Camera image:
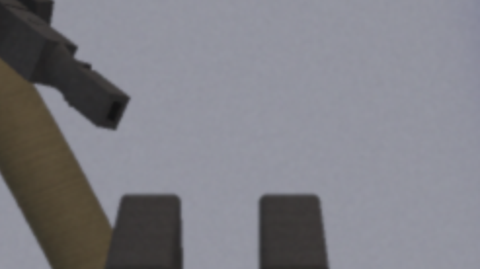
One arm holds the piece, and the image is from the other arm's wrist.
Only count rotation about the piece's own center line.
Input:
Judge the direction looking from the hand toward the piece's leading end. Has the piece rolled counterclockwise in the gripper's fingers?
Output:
Yes
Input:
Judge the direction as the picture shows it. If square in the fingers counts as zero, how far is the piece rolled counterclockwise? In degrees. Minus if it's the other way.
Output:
-17
